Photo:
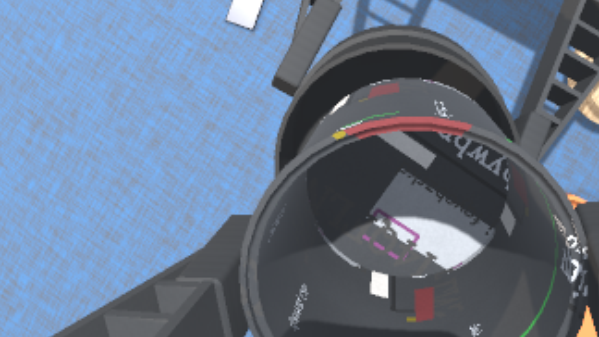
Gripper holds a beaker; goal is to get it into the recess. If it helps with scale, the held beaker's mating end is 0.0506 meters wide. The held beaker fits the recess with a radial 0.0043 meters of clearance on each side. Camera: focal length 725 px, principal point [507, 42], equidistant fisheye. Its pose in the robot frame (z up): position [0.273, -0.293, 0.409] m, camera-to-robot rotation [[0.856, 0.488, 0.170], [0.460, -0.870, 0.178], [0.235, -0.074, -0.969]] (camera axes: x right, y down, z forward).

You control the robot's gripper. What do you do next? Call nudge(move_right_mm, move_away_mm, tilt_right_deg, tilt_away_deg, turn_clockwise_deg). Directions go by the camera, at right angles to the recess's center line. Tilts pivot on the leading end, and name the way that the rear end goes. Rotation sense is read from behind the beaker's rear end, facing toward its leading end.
nudge(-2.2, -2.2, 0, 0, 0)
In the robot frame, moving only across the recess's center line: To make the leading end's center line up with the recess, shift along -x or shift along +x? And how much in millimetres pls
3.0 mm -x
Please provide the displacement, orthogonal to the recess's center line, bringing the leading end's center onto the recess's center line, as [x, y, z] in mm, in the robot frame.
[-3.0, 0.8, 0.1]
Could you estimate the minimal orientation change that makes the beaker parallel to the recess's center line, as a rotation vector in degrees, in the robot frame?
[0, 0, 0]
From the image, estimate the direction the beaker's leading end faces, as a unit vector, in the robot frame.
[-0.01, 0.18, -0.98]
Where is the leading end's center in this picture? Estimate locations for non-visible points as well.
[407, 182]
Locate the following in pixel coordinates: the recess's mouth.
[398, 169]
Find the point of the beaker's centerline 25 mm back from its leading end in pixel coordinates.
[410, 215]
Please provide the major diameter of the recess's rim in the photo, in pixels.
238
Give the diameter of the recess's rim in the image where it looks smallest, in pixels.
229
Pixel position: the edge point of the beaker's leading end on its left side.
[303, 183]
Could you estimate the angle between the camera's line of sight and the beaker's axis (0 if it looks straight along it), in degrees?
16
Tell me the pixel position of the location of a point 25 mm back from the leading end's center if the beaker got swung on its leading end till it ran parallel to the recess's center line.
[409, 215]
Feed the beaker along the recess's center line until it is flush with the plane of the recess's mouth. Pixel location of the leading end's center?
[407, 177]
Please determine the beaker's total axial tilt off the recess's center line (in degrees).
0
